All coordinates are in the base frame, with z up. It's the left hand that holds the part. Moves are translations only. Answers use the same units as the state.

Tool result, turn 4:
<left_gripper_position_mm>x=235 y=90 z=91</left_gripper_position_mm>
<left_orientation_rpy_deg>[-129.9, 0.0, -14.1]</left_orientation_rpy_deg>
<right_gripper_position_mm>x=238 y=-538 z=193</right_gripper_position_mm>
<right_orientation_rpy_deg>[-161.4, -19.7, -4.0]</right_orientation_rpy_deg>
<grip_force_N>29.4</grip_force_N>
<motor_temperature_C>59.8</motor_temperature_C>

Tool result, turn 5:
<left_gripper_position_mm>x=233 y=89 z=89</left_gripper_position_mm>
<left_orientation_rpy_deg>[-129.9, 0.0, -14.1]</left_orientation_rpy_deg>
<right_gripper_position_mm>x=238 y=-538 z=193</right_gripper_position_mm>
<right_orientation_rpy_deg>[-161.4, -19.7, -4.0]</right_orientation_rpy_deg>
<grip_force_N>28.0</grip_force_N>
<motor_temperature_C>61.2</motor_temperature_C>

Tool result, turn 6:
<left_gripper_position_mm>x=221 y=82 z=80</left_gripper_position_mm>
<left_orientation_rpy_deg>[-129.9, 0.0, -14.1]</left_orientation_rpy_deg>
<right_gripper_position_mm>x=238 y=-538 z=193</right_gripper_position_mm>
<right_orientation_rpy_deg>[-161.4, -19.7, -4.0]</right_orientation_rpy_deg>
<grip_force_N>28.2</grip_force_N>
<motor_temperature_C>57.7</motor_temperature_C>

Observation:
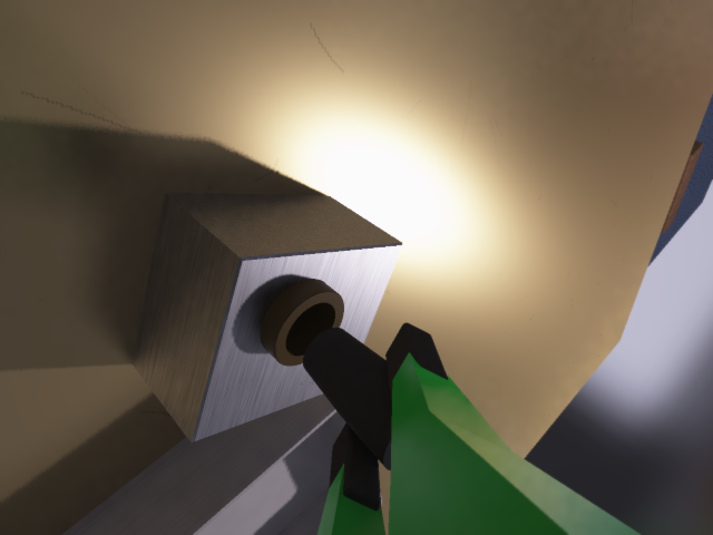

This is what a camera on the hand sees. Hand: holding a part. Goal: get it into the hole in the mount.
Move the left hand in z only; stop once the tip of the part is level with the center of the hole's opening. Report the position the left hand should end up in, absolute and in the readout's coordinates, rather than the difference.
x=221 y=82 z=68
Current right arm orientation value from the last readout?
[-161.4, -19.7, -4.0]
